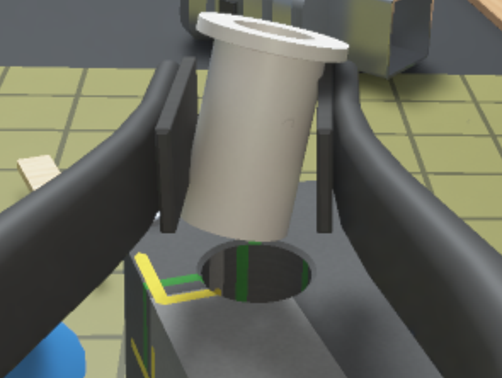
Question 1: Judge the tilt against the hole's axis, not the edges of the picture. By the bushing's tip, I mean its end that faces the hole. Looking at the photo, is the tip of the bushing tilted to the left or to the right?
To the left.
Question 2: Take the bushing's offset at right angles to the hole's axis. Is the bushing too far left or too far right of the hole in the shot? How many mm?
Left, 3.7 mm
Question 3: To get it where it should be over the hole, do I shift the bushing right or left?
right
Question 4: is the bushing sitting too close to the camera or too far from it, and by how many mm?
too close to the camera, 5.0 mm
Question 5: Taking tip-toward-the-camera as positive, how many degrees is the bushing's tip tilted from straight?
14 degrees
